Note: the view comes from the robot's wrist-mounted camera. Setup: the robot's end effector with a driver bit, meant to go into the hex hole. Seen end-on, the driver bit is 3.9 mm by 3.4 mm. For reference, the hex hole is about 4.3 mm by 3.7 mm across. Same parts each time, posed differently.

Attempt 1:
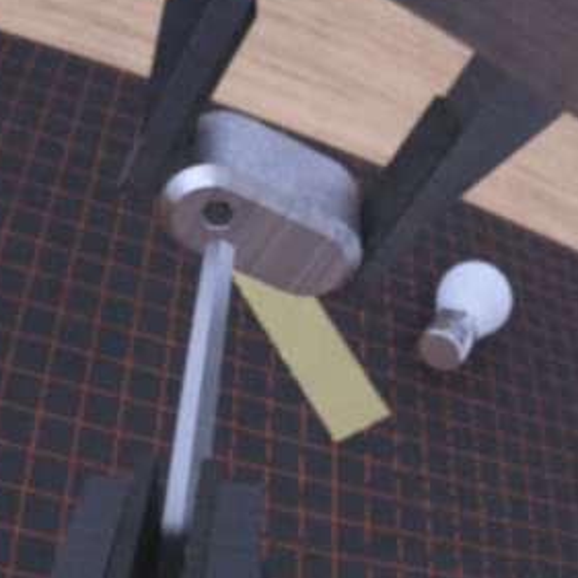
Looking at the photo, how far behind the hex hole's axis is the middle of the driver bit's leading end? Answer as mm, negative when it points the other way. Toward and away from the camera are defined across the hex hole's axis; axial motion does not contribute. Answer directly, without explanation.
+0.4
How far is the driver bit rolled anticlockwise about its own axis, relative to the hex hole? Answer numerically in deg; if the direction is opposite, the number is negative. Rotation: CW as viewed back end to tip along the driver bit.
+22
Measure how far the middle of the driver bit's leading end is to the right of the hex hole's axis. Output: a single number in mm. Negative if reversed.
+0.9
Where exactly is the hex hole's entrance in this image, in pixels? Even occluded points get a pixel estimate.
[217, 214]

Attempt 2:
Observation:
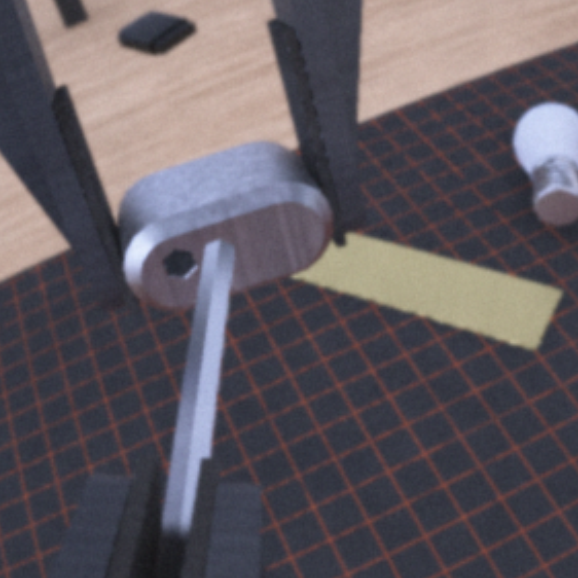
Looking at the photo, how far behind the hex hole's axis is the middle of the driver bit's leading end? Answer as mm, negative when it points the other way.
-2.8
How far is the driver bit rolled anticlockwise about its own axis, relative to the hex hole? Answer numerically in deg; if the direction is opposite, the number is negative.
-15
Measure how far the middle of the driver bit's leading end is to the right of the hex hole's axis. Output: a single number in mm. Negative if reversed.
+5.2
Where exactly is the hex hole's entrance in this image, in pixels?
[179, 264]
